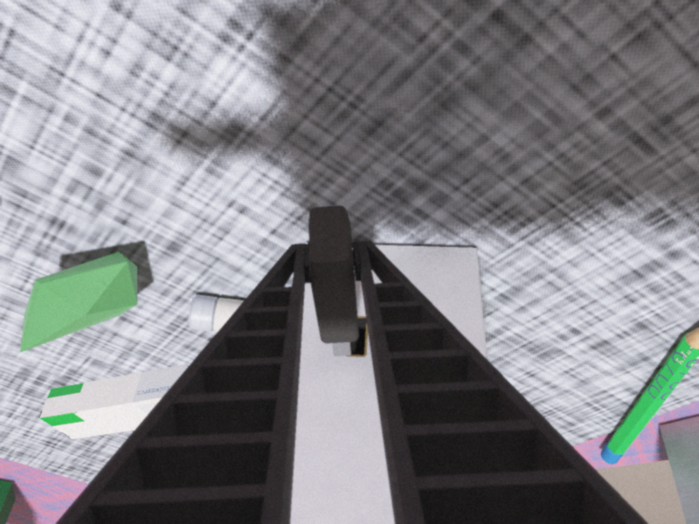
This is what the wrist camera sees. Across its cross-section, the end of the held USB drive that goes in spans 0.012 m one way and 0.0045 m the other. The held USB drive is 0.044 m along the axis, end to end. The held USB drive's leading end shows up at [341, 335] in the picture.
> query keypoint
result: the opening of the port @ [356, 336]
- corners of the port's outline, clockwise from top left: [349, 317], [366, 318], [364, 355], [346, 354]
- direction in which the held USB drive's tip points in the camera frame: [0.05, 0.57, 0.82]

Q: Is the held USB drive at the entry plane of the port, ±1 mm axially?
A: no
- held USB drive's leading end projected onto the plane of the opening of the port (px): [342, 347]
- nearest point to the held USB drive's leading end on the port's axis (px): [356, 324]

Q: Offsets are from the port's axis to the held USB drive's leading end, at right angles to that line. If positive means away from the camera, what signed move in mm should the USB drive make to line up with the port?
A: +3.4 mm

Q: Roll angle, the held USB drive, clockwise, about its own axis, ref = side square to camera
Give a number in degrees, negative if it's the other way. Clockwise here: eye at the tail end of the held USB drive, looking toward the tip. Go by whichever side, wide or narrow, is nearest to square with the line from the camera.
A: +4

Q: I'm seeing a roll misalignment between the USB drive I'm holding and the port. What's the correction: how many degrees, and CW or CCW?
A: 6° CW

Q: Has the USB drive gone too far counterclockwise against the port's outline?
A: Yes

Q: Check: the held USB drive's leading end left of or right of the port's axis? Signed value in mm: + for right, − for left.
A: -4.1

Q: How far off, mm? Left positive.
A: 4.1 mm

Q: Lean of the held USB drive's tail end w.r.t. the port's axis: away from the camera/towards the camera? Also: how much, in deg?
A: 6° towards

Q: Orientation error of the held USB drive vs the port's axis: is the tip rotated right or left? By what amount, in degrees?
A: 1° right
